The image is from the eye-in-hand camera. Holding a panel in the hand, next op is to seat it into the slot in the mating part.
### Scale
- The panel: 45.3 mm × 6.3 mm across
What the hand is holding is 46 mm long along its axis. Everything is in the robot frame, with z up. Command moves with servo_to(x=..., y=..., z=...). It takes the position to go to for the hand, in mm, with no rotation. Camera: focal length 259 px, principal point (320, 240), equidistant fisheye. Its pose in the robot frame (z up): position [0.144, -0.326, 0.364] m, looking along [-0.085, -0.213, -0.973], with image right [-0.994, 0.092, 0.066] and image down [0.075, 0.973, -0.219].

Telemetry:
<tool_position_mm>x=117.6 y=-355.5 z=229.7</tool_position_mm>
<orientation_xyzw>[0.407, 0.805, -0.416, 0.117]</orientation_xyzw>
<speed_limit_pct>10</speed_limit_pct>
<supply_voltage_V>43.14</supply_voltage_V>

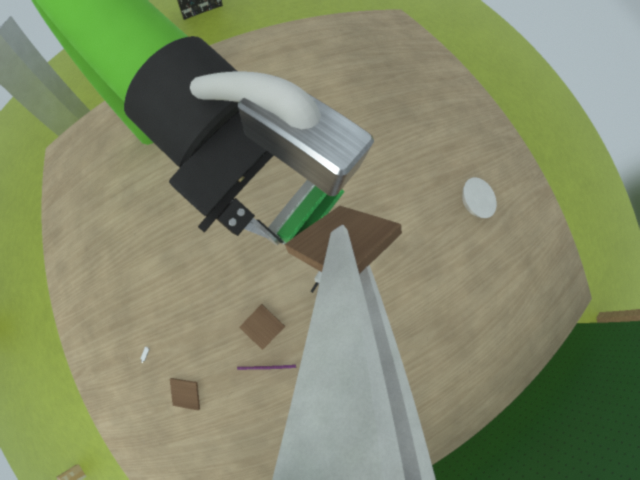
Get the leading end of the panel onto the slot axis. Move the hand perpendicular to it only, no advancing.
servo_to(x=108.3, y=-363.1, z=228.2)
